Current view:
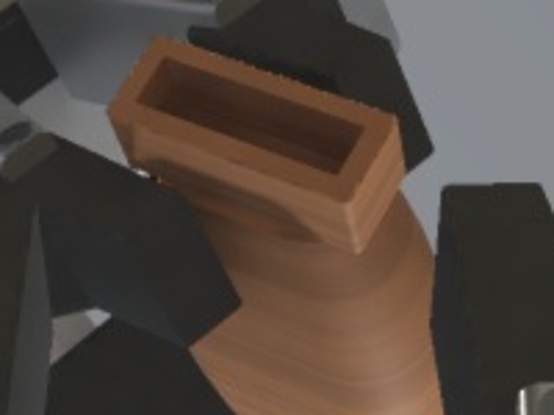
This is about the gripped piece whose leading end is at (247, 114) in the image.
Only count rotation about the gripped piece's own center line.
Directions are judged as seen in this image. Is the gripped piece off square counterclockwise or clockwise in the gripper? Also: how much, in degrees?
counterclockwise, 19 degrees

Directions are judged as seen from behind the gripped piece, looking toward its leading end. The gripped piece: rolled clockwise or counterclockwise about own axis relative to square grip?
clockwise

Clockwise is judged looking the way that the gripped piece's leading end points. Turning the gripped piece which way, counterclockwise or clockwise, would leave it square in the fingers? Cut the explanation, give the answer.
counterclockwise
